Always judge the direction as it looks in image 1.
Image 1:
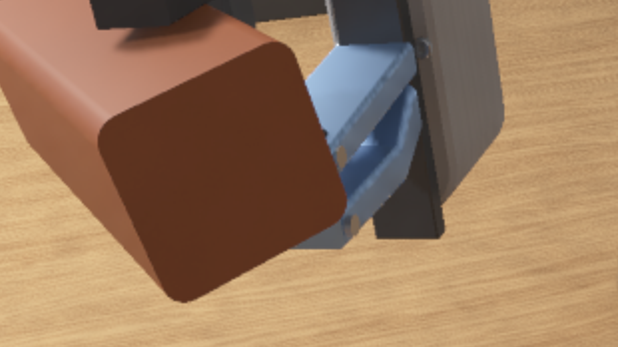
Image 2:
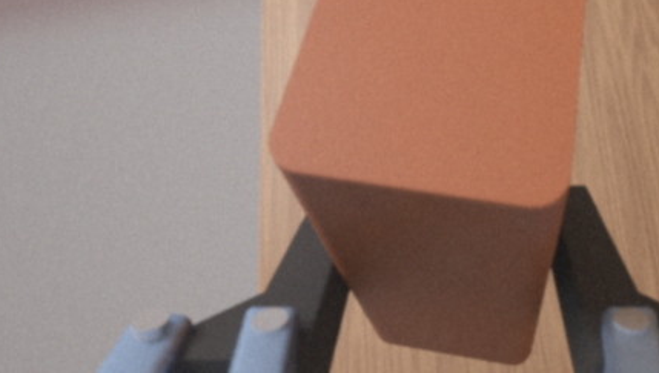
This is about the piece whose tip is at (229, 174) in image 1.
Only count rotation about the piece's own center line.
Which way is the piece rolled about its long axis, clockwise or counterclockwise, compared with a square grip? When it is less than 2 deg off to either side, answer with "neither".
counterclockwise
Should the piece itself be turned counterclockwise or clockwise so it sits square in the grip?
clockwise
